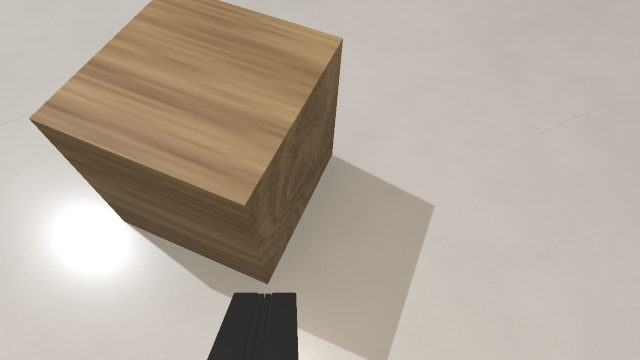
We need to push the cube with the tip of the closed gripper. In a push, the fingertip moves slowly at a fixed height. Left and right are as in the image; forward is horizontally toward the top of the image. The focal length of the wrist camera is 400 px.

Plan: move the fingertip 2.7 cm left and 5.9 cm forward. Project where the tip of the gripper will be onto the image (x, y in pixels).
(193, 128)

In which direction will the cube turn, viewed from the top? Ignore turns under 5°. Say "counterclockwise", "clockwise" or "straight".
straight

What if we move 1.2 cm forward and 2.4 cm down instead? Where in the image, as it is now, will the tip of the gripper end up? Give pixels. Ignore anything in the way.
(274, 299)

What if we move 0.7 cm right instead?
(295, 326)

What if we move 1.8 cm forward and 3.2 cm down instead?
(278, 286)
